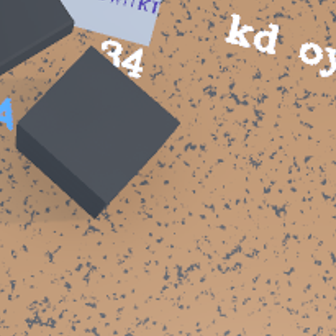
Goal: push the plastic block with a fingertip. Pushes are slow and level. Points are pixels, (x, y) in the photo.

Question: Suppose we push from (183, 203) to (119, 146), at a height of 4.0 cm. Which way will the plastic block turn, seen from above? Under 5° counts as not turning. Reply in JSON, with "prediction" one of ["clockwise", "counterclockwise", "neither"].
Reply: {"prediction": "neither"}
